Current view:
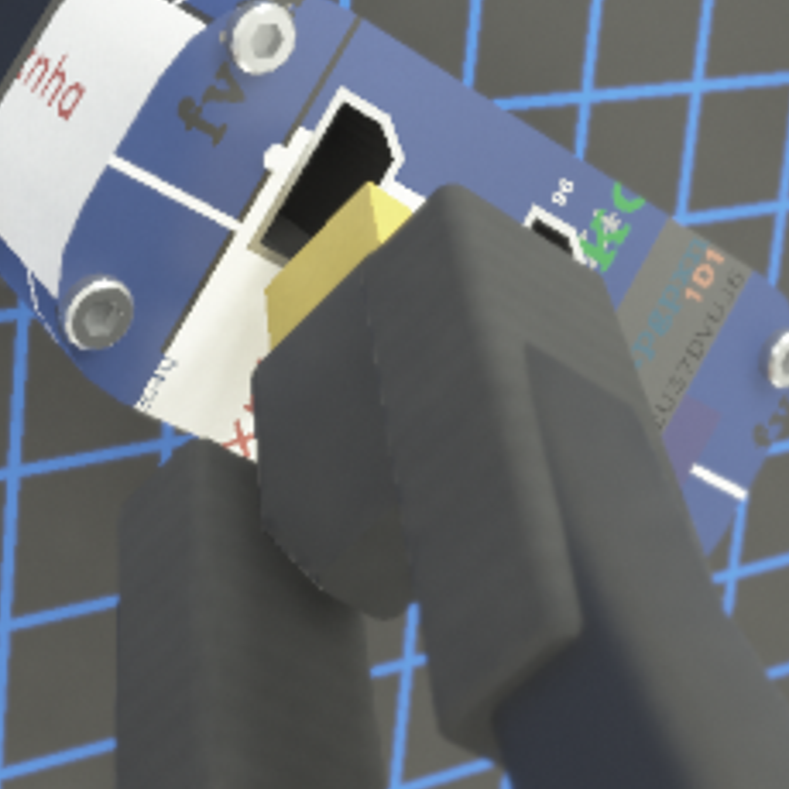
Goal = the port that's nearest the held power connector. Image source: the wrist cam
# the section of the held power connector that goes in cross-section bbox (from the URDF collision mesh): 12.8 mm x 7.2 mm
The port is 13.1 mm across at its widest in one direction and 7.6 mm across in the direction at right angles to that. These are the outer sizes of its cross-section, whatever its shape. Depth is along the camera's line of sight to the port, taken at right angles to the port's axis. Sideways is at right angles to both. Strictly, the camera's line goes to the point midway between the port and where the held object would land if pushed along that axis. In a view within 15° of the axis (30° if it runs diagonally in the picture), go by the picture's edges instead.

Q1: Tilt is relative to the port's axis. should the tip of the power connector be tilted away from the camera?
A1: no
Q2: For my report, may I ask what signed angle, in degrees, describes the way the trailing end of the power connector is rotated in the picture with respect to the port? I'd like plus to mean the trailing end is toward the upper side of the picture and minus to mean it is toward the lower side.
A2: -26.4°
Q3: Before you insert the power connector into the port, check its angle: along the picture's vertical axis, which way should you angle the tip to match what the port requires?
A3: Down
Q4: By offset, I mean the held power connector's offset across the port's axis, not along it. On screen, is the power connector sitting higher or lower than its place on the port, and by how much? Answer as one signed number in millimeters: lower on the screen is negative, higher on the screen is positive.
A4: -3.4 mm
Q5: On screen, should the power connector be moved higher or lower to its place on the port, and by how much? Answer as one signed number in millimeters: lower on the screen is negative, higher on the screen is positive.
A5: +3.4 mm
